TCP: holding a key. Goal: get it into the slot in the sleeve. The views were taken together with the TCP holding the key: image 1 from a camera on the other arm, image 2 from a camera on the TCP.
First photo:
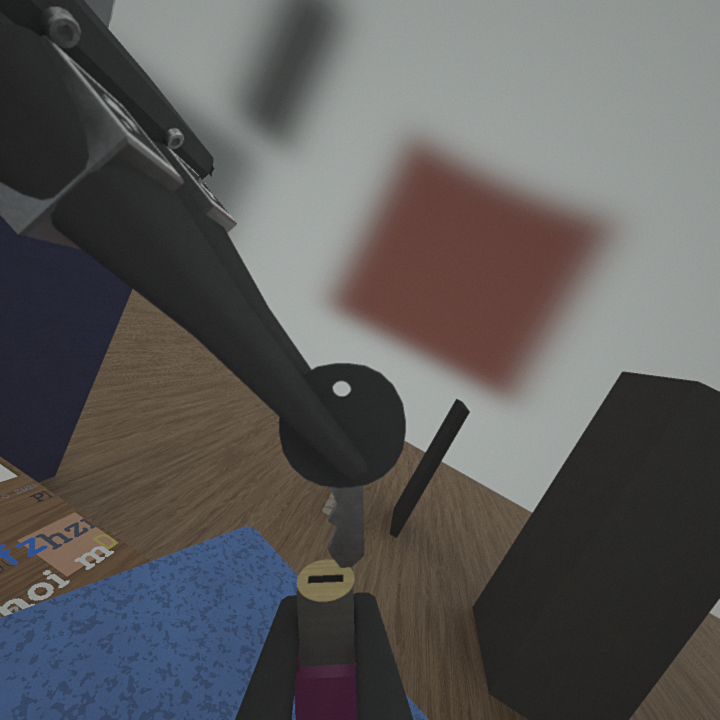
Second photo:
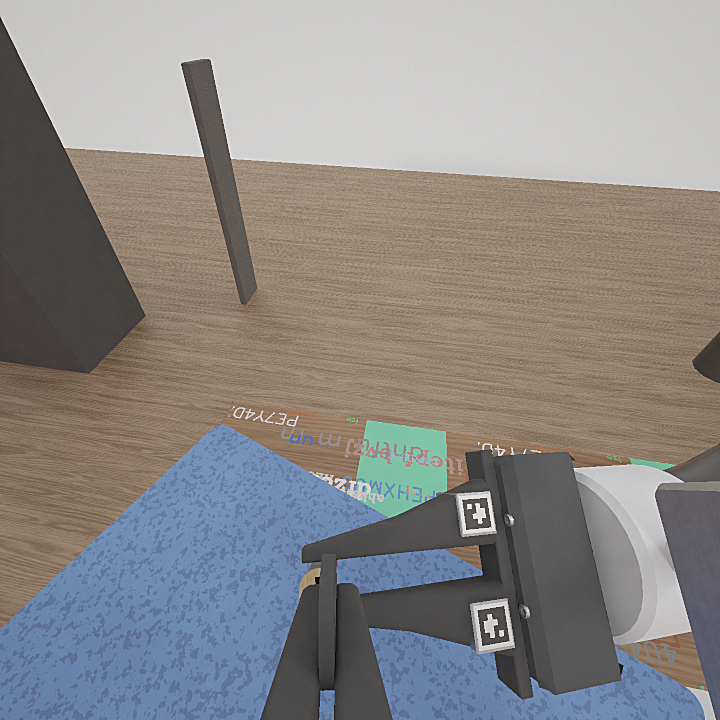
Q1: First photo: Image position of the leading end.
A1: (346, 564)

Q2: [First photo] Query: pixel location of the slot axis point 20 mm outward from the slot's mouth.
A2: (323, 505)

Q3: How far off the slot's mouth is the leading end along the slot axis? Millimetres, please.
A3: 8 mm

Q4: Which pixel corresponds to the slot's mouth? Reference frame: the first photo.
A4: (325, 579)

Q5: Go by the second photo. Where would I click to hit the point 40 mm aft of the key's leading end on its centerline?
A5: (327, 625)

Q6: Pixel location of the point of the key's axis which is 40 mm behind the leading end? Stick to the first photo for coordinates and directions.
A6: (342, 398)

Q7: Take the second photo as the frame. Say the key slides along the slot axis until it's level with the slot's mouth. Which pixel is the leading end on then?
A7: (335, 573)

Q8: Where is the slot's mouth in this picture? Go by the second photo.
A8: (319, 590)

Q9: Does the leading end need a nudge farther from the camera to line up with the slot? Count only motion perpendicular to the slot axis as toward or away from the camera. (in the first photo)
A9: Yes

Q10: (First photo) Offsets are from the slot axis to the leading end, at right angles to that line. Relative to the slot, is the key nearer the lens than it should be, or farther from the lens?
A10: Nearer

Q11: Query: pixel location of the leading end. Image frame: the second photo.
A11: (334, 579)

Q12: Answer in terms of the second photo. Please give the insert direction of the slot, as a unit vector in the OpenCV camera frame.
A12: [-0.02, 0.30, 0.95]

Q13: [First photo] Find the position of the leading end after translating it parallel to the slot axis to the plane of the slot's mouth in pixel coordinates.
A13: (346, 596)

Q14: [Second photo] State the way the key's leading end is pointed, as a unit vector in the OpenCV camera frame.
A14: [-0.02, 0.30, 0.95]

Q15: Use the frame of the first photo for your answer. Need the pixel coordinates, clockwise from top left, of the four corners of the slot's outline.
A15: (308, 576), (343, 574), (343, 582), (307, 583)
